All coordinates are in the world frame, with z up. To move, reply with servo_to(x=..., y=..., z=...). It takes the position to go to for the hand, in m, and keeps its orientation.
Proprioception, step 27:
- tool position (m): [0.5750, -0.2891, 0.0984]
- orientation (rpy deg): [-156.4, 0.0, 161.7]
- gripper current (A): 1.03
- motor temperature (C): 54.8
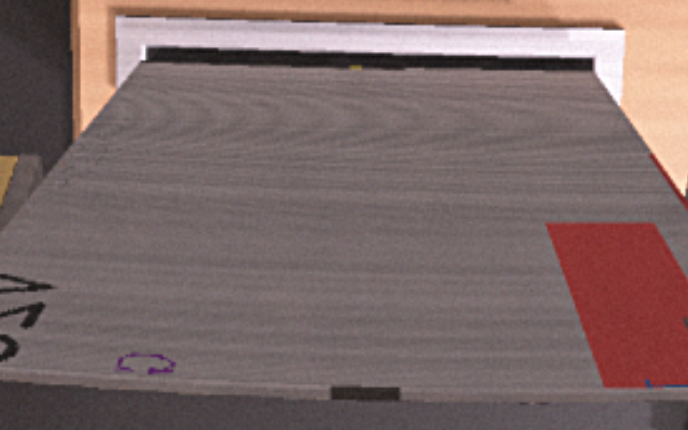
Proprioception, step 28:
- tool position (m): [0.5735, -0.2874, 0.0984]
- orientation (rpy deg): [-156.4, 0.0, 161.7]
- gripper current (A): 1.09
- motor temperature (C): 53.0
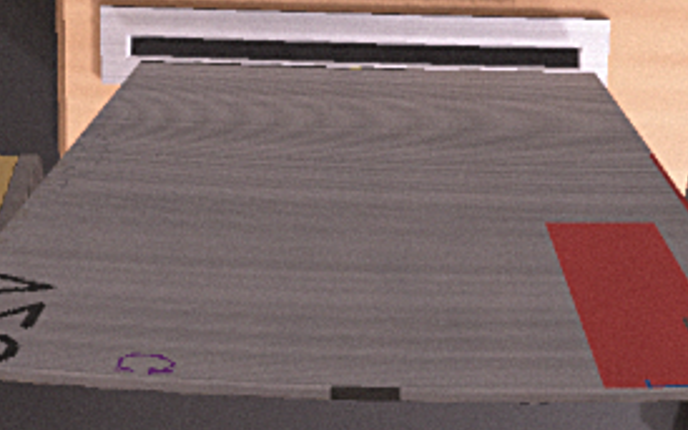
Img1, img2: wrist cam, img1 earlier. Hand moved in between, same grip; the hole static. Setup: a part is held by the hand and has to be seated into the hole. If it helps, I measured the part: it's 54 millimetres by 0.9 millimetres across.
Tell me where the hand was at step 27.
[0.5750, -0.2891, 0.0984]

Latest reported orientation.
[-156.4, 0.0, 161.7]
